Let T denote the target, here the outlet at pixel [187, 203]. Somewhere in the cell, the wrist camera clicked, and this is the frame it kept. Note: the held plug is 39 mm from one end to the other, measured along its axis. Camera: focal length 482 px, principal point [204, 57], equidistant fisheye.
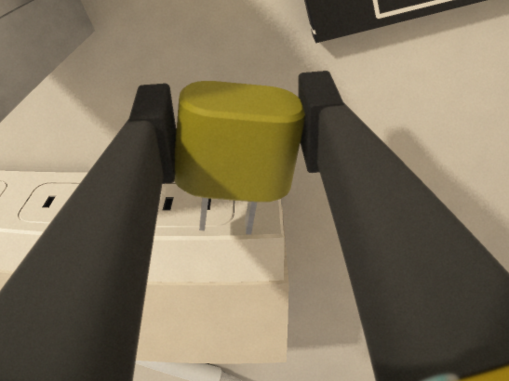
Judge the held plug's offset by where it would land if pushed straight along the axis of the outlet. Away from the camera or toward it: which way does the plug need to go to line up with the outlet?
away
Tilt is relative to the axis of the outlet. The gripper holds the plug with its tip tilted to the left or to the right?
The tip is tilted to the left.
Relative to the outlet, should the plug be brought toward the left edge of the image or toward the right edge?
It should be brought toward the left edge.
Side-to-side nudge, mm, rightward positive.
-10.5 mm
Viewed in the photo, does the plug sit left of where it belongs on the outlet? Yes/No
No
